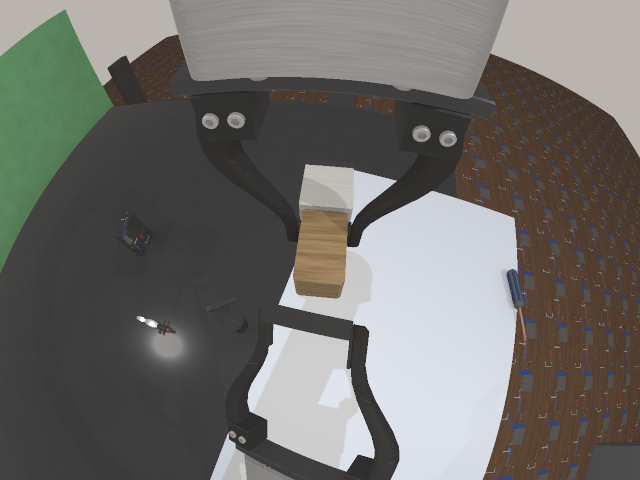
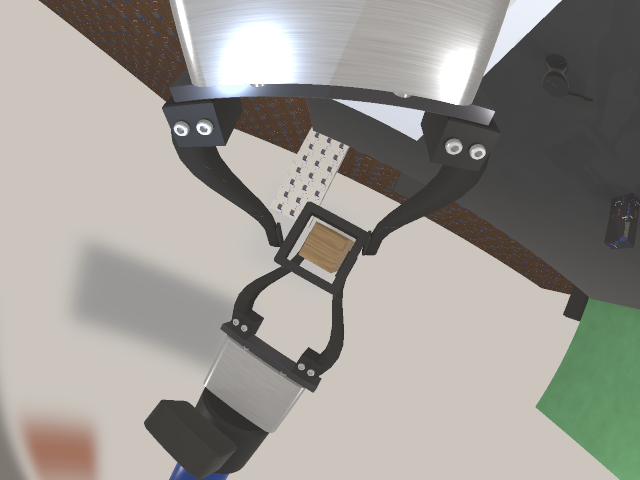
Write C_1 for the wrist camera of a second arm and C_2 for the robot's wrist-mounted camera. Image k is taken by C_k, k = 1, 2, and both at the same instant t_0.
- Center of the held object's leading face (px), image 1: [310, 314]
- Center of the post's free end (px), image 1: [318, 290]
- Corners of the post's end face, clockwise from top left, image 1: [296, 280], [340, 284], [337, 298], [298, 295]
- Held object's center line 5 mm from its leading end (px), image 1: [307, 324]
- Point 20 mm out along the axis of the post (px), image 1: [314, 330]
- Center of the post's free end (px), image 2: [322, 246]
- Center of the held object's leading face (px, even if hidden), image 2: [321, 249]
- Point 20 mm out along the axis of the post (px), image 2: [315, 245]
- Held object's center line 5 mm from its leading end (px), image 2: [321, 247]
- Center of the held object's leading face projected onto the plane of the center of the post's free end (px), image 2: [326, 249]
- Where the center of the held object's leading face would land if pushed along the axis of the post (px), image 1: [313, 289]

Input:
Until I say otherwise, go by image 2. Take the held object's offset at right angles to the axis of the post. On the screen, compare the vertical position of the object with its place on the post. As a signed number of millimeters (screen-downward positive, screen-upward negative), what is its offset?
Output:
+1.7 mm

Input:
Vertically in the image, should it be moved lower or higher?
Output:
Higher

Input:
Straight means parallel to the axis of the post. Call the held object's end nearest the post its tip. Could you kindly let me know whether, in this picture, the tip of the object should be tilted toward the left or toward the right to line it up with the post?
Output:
The tip should be tilted toward the right.

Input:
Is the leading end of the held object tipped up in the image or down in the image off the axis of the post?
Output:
Down

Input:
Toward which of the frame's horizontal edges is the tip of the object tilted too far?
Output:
Toward the bottom edge

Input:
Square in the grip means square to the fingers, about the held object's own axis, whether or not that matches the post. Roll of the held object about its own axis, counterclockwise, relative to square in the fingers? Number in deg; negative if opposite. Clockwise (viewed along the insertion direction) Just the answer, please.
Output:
-23.9
